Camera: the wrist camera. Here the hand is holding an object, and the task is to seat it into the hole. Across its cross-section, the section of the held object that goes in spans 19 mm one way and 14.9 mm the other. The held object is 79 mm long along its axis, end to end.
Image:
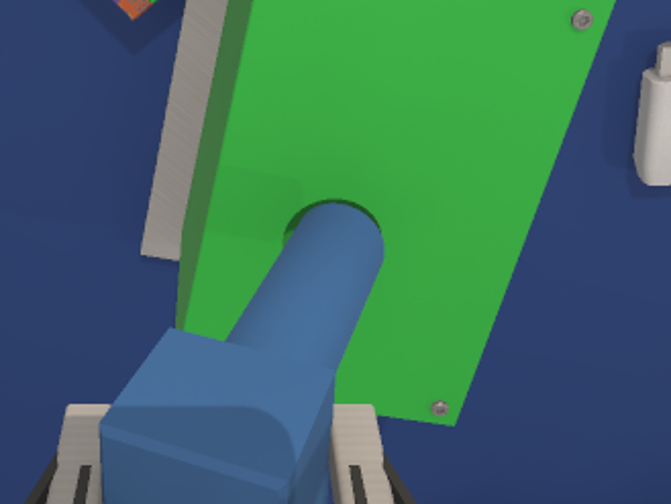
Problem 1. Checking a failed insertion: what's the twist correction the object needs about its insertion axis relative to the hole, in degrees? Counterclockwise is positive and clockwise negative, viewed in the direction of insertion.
-10.6°
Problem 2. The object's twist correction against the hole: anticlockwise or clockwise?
The twist correction is clockwise.
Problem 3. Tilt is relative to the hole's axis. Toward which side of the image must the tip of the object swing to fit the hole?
Left
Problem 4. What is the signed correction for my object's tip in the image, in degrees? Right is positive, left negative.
-20.4°
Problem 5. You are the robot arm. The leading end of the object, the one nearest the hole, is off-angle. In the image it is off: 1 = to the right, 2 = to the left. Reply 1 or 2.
1
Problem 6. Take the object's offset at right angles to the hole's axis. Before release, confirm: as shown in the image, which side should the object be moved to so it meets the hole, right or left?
Left
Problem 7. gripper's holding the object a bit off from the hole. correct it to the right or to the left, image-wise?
to the left
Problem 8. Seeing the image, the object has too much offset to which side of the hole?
The right
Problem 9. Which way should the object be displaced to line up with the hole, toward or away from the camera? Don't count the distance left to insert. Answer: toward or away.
away
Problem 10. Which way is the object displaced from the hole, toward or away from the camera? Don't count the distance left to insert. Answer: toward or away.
toward
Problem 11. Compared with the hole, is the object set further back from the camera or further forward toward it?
Further forward
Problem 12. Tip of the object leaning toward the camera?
No
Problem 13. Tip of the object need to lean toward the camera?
Yes
